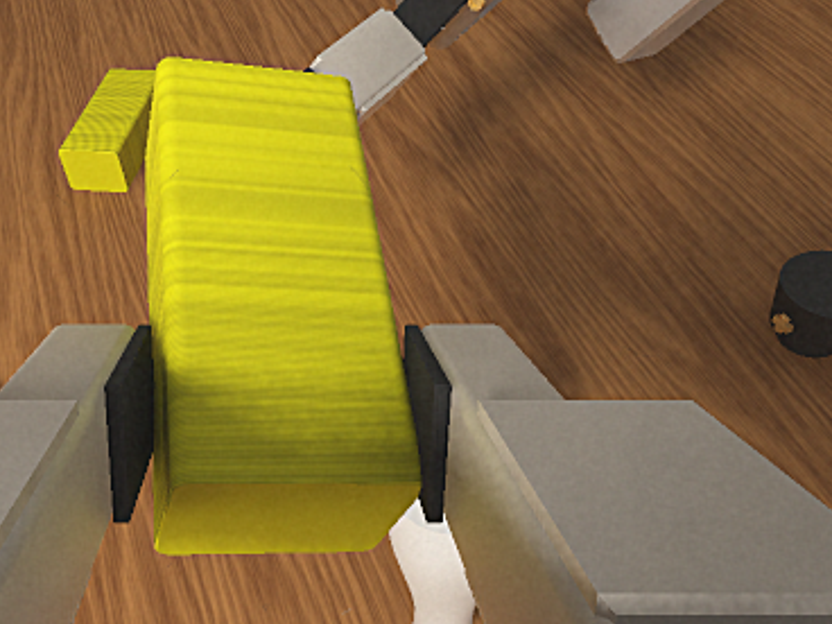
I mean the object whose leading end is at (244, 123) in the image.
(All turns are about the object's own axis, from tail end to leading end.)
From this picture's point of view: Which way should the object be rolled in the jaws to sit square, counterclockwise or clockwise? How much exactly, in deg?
counterclockwise, 12 degrees
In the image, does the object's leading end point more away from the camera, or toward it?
away
